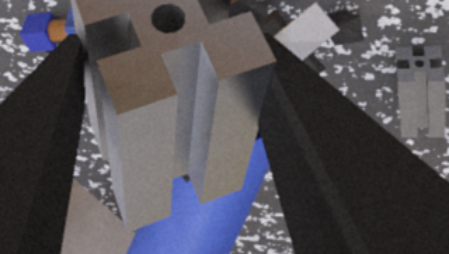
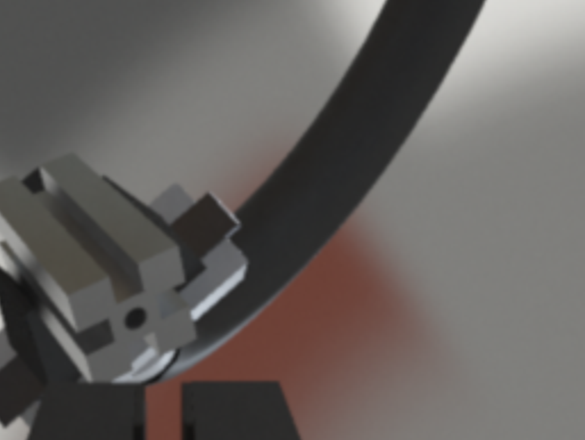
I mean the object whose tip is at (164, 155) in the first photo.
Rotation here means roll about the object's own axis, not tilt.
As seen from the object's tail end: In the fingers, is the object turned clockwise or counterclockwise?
counterclockwise
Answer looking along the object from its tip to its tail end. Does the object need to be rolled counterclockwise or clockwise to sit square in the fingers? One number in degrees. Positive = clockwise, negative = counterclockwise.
-20
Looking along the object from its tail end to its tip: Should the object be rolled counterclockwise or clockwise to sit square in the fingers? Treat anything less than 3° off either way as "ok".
clockwise
